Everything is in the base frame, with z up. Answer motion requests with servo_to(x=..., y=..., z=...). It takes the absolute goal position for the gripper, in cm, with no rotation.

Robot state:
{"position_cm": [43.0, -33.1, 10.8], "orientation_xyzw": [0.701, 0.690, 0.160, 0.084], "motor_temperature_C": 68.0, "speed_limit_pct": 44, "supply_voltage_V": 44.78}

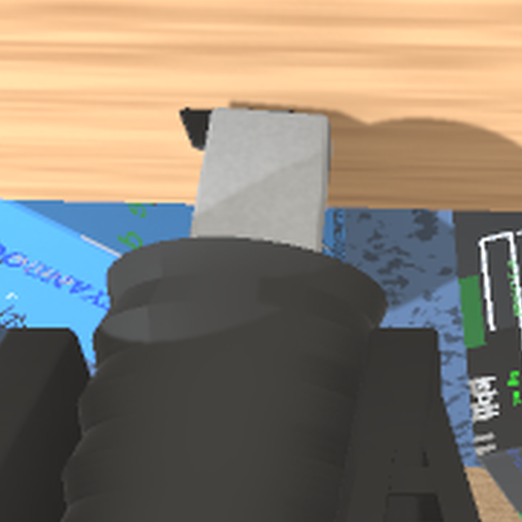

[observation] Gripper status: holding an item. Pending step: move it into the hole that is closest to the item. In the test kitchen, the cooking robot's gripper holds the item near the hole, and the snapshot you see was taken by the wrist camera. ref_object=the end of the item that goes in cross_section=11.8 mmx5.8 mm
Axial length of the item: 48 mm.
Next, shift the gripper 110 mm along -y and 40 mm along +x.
servo_to(x=47.0, y=-44.1, z=10.8)

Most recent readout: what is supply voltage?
44.78 V
